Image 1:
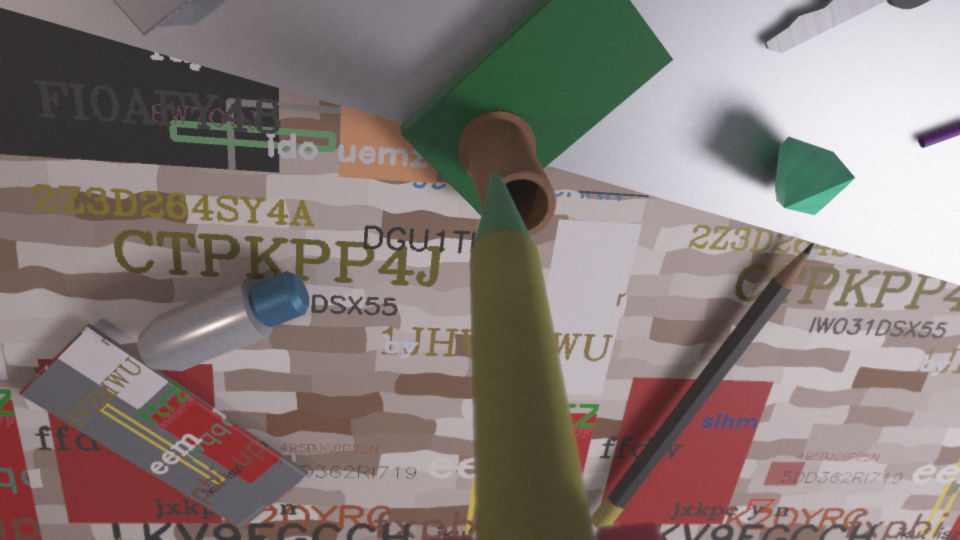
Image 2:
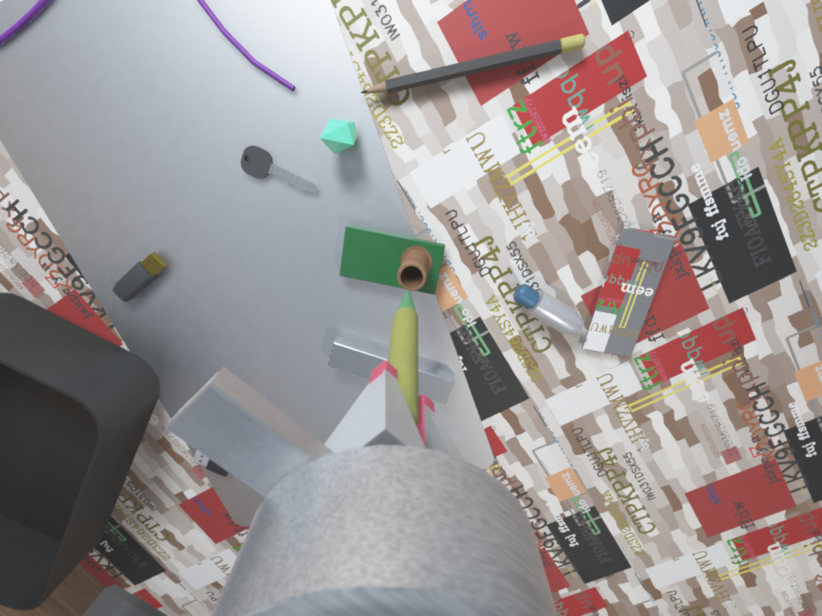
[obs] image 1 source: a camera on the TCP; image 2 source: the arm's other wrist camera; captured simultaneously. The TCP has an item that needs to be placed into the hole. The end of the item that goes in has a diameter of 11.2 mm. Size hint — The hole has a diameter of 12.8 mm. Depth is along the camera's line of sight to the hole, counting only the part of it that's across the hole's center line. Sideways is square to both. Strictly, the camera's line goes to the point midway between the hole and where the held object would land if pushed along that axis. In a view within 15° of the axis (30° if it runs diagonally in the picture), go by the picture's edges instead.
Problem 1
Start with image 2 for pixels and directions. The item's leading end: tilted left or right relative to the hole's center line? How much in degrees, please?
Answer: 5 degrees left
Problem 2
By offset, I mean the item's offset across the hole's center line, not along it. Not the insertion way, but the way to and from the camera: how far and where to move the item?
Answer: 9 mm closer to the camera
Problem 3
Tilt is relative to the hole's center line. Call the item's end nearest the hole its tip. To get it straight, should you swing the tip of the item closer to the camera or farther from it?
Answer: farther
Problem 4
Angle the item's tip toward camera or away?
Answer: away
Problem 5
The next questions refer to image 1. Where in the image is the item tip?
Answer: [495, 177]
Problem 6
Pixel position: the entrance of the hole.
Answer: [519, 206]
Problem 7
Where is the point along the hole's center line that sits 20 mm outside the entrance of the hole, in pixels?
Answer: [535, 246]
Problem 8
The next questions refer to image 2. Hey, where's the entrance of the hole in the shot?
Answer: [411, 277]
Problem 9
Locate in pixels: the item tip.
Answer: [407, 291]
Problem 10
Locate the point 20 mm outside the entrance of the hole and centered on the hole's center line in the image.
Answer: [408, 286]
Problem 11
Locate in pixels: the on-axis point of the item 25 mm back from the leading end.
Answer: [406, 308]
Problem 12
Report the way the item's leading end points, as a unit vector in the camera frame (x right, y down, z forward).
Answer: [0.00, -0.37, 0.93]
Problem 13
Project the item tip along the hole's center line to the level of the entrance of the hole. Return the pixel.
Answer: [407, 291]
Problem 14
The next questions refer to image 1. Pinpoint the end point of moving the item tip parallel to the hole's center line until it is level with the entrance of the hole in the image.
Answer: [495, 176]
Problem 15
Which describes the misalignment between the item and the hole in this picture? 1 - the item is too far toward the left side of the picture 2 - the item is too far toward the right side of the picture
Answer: 1
